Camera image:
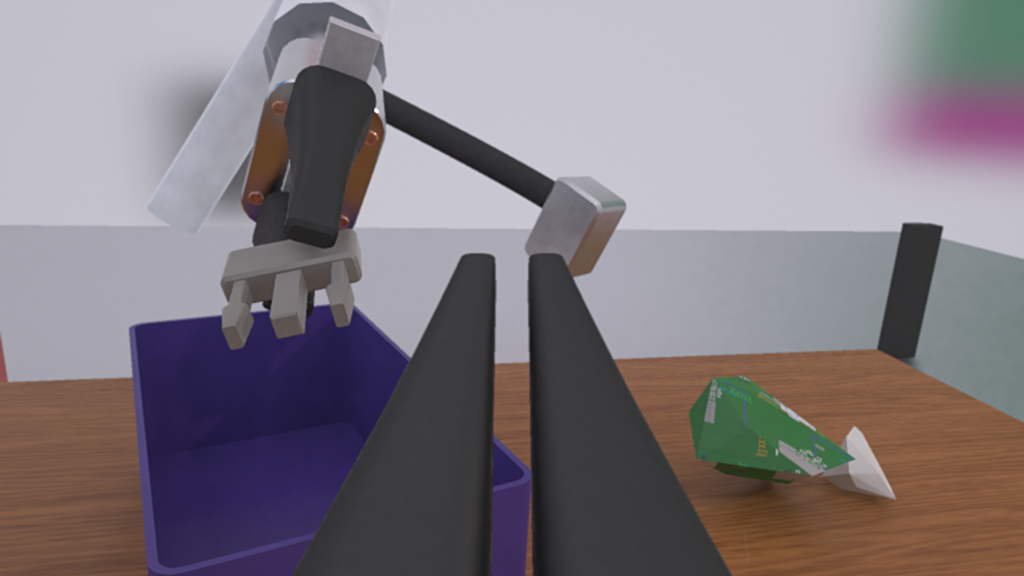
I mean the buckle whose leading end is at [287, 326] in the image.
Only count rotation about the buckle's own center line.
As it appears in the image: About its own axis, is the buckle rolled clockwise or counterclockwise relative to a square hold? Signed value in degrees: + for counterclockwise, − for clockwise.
30

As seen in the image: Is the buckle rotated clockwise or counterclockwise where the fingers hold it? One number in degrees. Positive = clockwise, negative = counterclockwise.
-30
